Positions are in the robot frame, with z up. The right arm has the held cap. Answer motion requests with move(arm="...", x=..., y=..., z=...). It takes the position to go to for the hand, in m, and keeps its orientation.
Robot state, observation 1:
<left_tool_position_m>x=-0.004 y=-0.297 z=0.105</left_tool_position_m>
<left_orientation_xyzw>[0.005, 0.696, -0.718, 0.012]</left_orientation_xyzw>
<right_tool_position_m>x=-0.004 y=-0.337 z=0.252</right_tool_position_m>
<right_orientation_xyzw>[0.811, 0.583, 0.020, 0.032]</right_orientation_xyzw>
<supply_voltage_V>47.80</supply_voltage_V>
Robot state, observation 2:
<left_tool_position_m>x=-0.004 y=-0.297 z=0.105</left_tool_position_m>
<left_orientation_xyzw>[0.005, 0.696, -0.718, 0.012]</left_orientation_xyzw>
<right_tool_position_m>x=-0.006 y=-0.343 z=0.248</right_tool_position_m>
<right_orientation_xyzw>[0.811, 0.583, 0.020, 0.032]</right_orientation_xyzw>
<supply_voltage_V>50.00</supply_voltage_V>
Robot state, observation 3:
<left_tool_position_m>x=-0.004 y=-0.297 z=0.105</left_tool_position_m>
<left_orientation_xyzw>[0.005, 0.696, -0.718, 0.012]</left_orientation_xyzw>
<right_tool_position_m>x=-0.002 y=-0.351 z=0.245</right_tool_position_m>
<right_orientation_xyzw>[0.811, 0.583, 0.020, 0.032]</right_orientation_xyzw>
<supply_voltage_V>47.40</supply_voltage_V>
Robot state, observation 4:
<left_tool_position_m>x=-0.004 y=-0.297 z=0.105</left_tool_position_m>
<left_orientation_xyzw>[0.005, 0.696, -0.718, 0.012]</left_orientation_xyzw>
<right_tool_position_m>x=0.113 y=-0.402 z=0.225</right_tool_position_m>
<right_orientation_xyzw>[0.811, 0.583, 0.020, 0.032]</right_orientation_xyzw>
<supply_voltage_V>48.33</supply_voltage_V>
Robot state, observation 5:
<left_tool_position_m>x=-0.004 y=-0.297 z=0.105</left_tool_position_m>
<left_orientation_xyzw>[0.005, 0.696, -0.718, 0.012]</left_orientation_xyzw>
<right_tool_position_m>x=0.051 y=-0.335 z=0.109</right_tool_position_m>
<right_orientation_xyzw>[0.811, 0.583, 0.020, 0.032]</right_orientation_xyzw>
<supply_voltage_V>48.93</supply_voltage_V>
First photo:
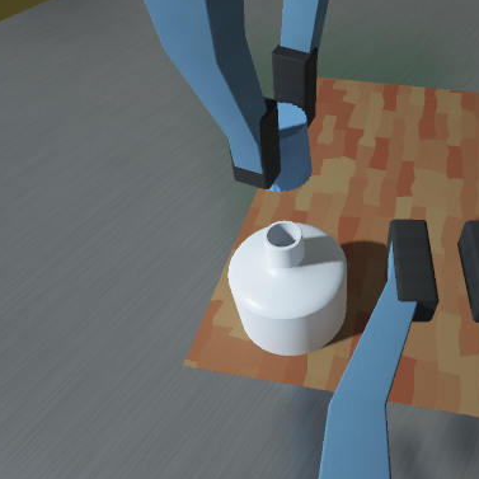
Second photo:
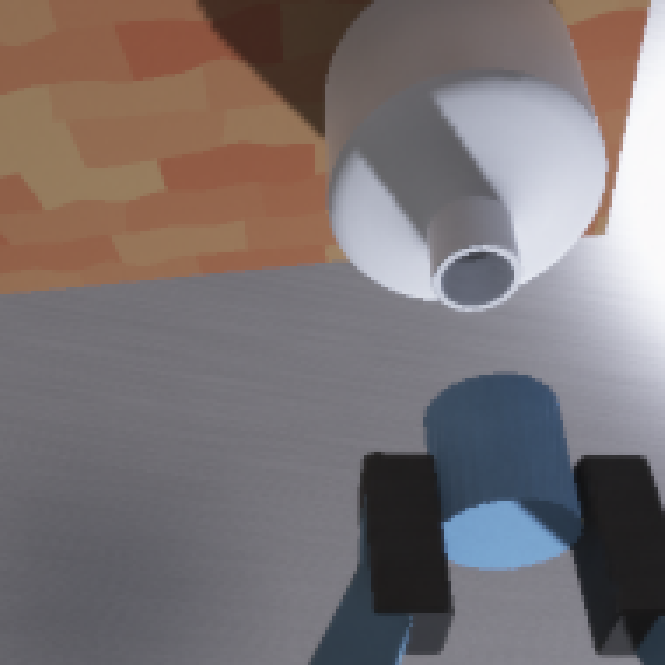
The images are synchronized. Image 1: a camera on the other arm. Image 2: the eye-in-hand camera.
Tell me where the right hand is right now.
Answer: x=0.051 y=-0.335 z=0.109

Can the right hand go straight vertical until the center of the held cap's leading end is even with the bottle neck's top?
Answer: move(arm="right", x=0.051, y=-0.335, z=0.073)

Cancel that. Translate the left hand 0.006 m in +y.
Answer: move(arm="left", x=-0.004, y=-0.291, z=0.105)

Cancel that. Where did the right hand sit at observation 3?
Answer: x=-0.002 y=-0.351 z=0.245

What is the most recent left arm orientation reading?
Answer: [0.005, 0.696, -0.718, 0.012]
